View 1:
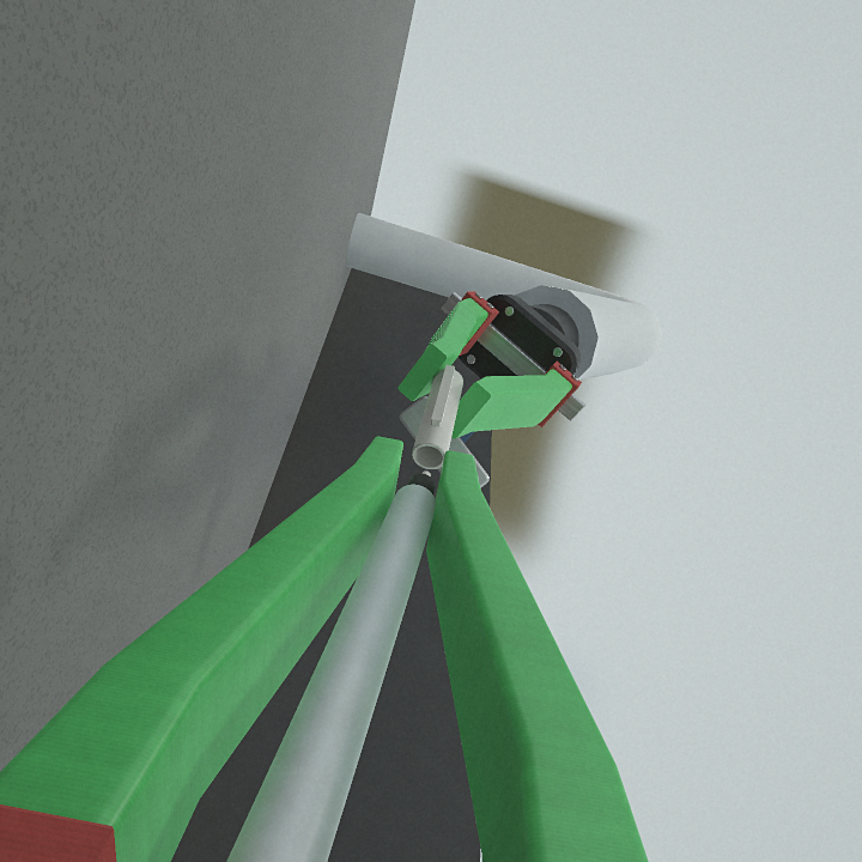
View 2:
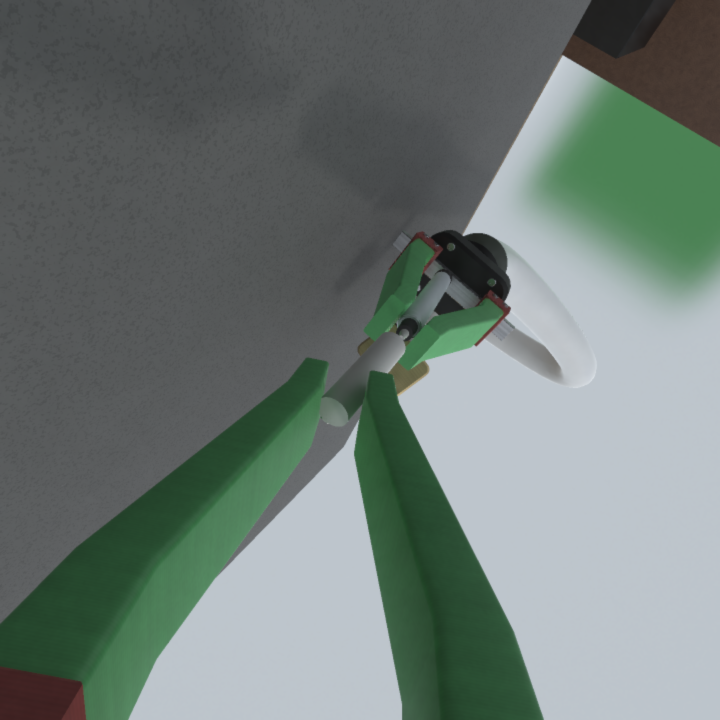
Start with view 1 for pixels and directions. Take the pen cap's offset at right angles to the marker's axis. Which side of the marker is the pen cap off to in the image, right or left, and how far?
Left, 1.1 mm
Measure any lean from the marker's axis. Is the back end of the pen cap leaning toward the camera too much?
Yes
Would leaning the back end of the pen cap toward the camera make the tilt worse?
Yes
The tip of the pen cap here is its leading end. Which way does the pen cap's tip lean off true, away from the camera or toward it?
Away
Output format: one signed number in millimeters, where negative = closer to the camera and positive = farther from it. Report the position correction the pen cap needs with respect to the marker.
-3.0
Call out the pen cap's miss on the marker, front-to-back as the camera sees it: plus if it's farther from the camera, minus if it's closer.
+3.0 mm
